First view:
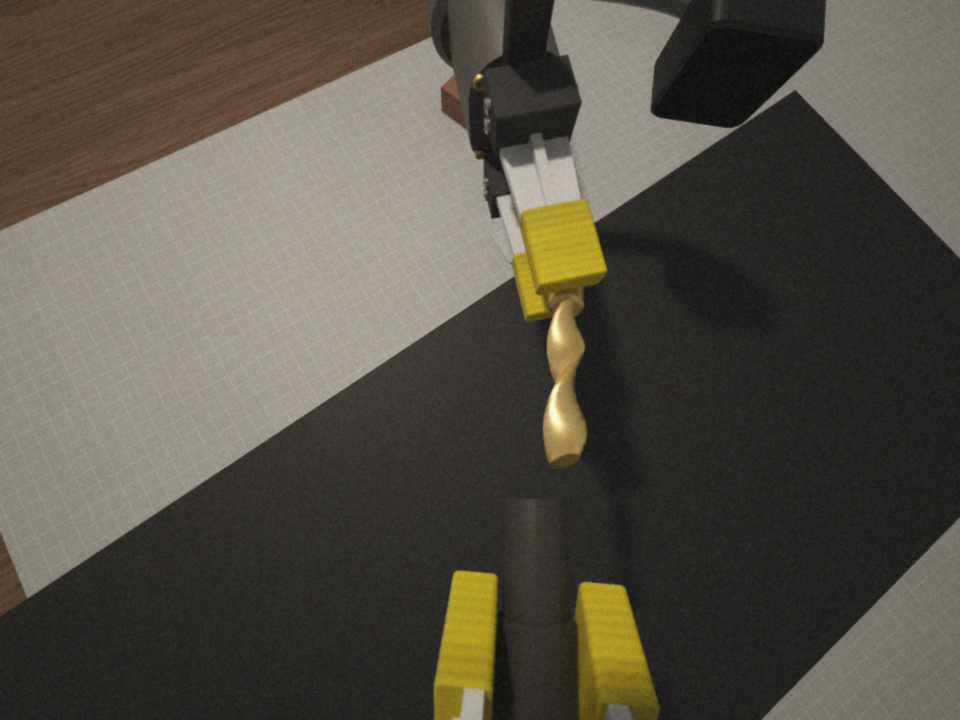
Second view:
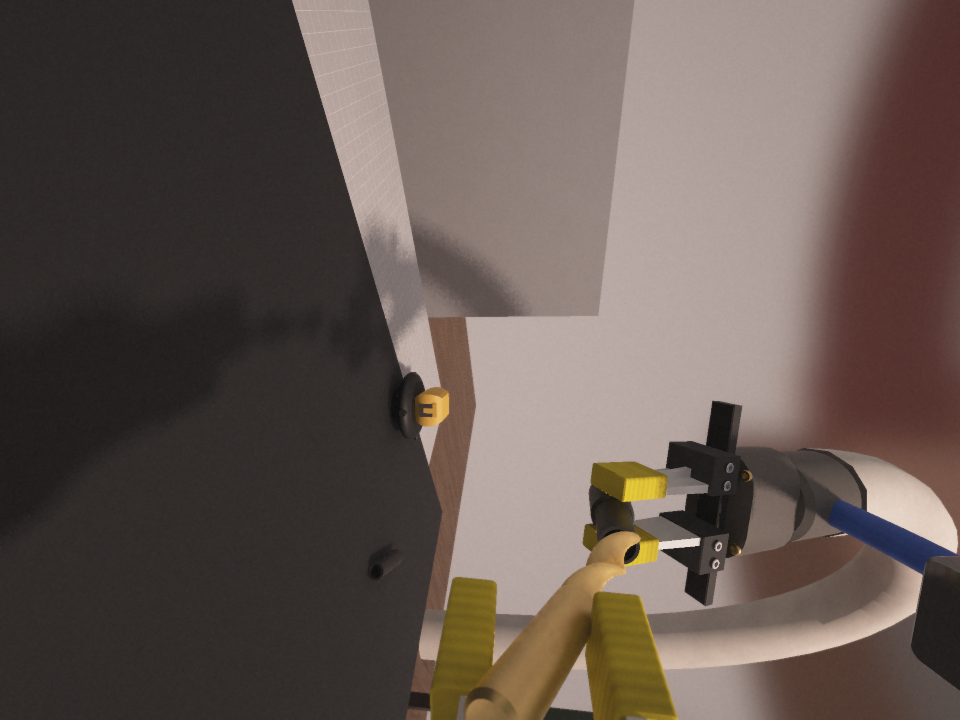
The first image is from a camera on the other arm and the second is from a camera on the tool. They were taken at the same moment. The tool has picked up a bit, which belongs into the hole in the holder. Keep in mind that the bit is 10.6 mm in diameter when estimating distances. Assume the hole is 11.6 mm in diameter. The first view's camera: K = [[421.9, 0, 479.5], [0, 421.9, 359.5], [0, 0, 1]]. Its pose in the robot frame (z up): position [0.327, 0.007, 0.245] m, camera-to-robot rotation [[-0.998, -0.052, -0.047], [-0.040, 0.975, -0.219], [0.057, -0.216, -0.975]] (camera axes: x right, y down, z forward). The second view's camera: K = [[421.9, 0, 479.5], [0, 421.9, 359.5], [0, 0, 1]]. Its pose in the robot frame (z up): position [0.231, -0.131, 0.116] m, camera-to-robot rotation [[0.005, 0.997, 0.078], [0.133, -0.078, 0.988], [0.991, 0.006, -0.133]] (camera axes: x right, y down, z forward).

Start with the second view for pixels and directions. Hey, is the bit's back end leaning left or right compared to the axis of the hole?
left
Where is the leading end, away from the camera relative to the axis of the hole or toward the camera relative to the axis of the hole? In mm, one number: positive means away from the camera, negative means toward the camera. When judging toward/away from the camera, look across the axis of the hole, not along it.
-6.4
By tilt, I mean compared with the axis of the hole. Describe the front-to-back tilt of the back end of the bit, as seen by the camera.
Leaning toward the camera
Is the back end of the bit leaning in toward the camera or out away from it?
toward
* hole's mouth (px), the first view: (535, 498)
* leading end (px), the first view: (564, 461)
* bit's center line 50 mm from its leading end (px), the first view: (566, 306)
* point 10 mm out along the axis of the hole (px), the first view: (534, 454)
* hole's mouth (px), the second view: (618, 545)
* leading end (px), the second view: (624, 539)
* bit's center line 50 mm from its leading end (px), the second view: (575, 608)
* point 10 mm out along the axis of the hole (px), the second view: (621, 561)
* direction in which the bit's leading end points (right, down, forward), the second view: [0.52, 0.05, 0.86]
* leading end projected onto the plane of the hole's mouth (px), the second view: (621, 527)
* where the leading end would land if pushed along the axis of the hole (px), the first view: (565, 499)
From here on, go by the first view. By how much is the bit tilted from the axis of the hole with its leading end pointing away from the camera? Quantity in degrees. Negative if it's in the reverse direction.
-20
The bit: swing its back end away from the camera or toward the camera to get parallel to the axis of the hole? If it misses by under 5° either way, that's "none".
toward
